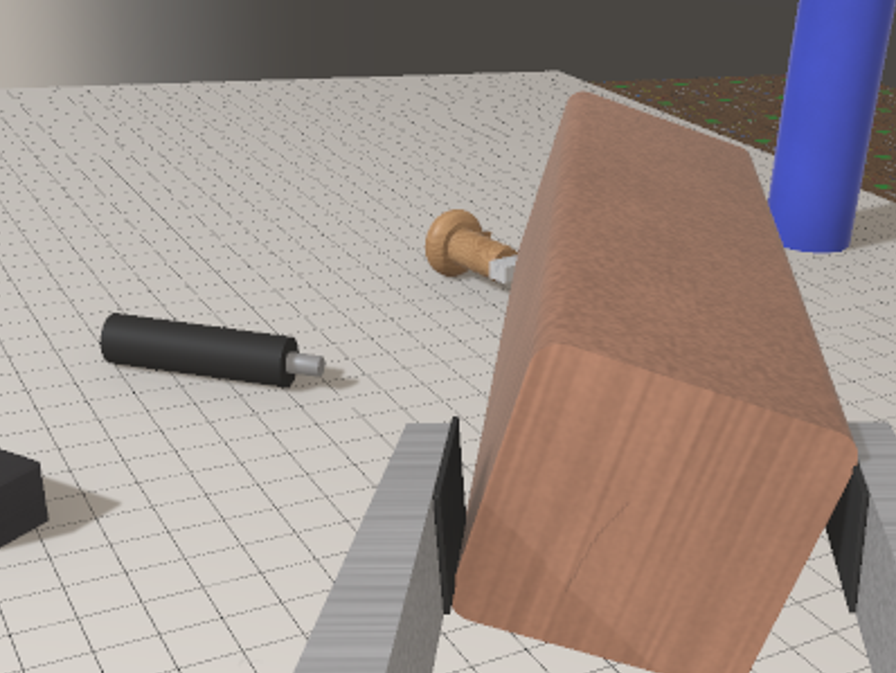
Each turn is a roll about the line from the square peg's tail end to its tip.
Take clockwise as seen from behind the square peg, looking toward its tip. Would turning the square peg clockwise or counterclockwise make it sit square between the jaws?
Counterclockwise
